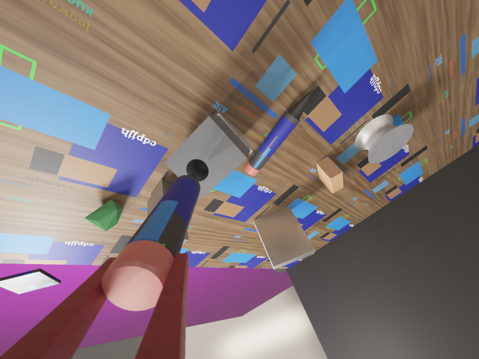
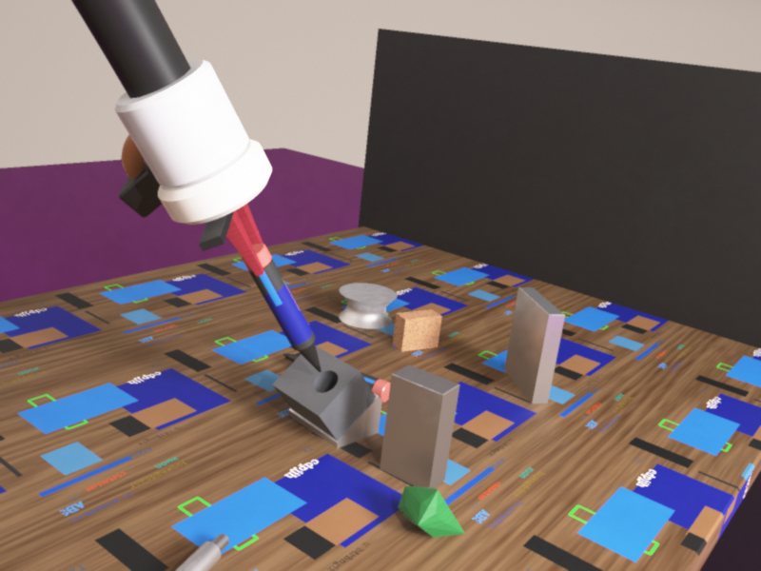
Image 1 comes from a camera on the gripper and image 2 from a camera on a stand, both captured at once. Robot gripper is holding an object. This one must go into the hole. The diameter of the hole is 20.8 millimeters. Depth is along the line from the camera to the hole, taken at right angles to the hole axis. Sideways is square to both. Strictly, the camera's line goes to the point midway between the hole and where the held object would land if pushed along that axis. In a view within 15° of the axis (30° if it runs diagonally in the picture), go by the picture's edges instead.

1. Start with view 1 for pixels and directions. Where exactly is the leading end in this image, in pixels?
(193, 175)
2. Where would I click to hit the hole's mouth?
(197, 170)
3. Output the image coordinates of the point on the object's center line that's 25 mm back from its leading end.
(188, 185)
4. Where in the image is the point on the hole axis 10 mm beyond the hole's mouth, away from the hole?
(193, 173)
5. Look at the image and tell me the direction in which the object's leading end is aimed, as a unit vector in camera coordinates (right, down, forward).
[-0.06, -0.32, 0.95]
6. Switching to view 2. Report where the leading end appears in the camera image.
(320, 371)
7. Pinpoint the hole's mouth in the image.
(325, 381)
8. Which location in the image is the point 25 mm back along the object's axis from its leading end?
(306, 347)
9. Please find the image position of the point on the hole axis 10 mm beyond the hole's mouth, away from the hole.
(320, 374)
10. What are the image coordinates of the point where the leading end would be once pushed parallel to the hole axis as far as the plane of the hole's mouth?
(326, 380)
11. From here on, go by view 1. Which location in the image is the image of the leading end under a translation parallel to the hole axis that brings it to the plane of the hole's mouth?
(198, 171)
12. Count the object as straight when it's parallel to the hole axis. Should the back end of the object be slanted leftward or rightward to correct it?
It should be slanted leftward.
